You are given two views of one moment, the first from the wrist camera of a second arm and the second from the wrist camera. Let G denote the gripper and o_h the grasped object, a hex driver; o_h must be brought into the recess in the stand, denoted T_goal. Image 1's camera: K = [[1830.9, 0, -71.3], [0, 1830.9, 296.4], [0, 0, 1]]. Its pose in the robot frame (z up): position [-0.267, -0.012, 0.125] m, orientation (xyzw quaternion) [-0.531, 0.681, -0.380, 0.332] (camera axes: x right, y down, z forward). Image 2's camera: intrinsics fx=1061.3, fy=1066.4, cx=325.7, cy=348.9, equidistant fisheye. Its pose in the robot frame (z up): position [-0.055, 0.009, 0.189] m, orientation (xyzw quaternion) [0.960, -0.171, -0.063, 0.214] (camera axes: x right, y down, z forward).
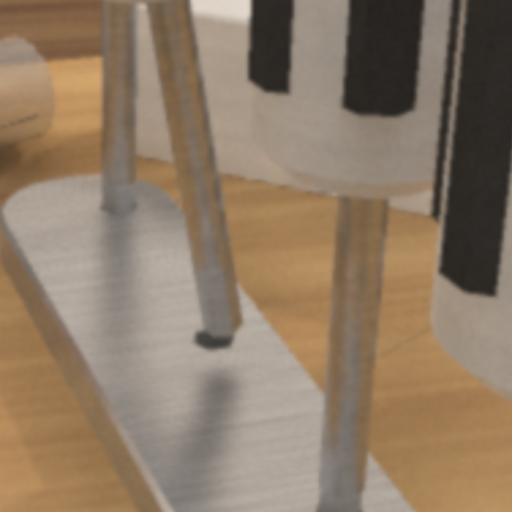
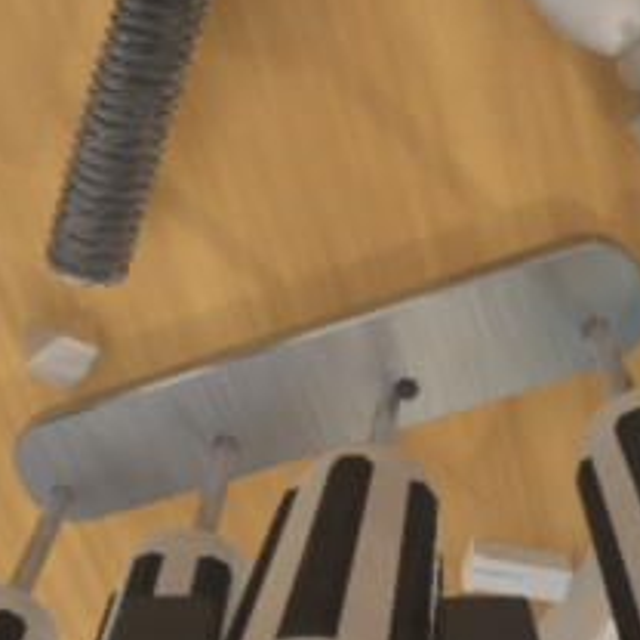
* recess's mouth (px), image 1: (213, 339)
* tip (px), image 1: (223, 327)
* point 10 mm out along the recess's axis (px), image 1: (215, 268)
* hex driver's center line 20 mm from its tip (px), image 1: (199, 187)
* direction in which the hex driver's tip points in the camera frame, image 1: [0.22, 0.82, 0.53]
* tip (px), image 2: (388, 403)
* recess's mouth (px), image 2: (406, 389)
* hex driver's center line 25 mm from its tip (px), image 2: (378, 451)
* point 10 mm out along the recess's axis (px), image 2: (407, 414)
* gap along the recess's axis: 4 mm
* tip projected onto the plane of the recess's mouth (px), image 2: (388, 394)
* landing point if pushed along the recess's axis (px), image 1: (222, 353)
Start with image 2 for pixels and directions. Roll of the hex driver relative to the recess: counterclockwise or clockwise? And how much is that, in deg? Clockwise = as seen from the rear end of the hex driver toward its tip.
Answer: Hard to tell from this view: probably between 25 degrees clockwise and 4 degrees counterclockwise. I'd look again from closer, or from another side.
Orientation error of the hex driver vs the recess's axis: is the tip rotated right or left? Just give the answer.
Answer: right
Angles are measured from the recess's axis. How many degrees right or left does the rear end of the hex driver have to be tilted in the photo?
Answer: 4° right.
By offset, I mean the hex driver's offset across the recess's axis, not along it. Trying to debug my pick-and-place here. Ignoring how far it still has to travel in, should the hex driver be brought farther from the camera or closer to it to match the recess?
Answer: Closer
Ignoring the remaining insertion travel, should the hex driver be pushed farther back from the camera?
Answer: No.
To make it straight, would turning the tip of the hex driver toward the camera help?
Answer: Yes
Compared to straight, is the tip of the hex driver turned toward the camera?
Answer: No
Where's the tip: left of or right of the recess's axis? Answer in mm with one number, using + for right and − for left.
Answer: -3
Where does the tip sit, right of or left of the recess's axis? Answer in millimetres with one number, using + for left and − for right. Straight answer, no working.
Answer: 3
